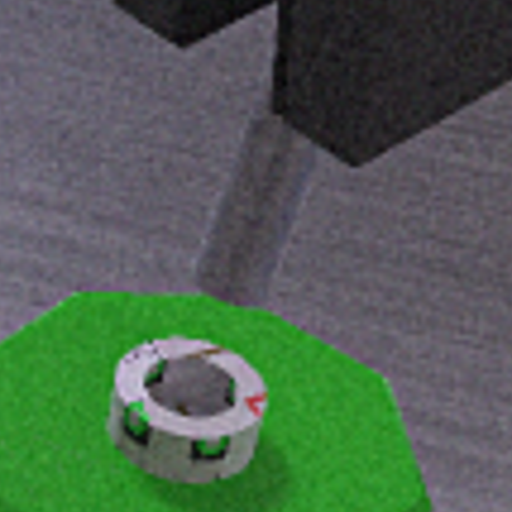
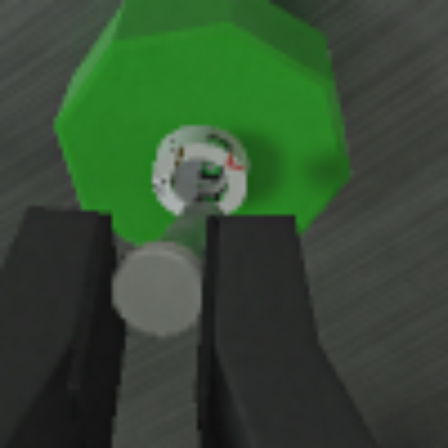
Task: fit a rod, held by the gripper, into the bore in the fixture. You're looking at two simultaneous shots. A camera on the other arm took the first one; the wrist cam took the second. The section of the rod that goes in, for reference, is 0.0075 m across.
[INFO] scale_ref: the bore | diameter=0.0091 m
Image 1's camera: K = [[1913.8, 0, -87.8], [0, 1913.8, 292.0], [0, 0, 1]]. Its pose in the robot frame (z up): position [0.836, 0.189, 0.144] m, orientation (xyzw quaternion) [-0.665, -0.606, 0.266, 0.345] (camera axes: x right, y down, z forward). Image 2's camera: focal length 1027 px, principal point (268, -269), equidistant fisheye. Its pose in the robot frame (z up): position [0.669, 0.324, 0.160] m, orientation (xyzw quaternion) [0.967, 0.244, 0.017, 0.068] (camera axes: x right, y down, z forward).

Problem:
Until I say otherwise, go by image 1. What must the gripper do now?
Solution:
Tilt the rod's rear end 8° to the left and 19° toward the viewer, pivoting on its tip. Move the rod 1.5 mm to the left. Then guide it straight in.

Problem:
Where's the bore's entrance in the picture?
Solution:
(190, 386)

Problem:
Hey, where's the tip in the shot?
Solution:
(226, 290)

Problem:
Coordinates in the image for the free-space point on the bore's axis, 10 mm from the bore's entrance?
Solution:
(207, 305)

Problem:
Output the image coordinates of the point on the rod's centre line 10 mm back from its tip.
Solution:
(264, 191)

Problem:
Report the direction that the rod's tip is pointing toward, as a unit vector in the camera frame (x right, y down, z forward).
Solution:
[-0.28, 0.89, 0.35]

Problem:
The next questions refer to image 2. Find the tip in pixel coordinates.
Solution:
(203, 224)

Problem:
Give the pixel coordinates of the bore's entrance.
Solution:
(199, 183)

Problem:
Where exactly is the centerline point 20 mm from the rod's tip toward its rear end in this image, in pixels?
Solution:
(177, 264)

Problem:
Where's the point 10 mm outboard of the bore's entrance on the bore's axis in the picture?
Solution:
(195, 219)

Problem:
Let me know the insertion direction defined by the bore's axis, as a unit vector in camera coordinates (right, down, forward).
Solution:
[0.00, -0.14, 0.99]

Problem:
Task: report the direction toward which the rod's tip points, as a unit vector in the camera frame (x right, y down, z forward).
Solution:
[0.10, 0.21, 0.97]

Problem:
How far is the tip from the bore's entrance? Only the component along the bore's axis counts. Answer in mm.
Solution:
12.3 mm

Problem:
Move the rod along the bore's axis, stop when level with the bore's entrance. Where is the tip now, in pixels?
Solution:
(207, 179)

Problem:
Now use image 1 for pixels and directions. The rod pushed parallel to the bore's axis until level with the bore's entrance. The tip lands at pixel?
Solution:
(205, 391)

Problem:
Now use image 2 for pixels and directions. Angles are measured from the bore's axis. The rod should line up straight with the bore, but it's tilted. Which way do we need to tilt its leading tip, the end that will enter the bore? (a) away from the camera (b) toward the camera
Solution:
b

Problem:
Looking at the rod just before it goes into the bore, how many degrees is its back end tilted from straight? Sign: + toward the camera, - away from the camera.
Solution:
+20°

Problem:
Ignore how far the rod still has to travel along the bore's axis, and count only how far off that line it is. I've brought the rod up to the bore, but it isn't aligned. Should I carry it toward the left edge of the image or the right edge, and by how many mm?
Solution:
The left edge, 1.2 mm

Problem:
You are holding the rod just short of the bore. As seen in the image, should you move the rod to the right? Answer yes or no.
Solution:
No

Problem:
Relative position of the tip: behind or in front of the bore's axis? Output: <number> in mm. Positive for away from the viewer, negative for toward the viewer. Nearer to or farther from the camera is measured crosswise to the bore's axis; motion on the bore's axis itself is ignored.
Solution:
-0.9
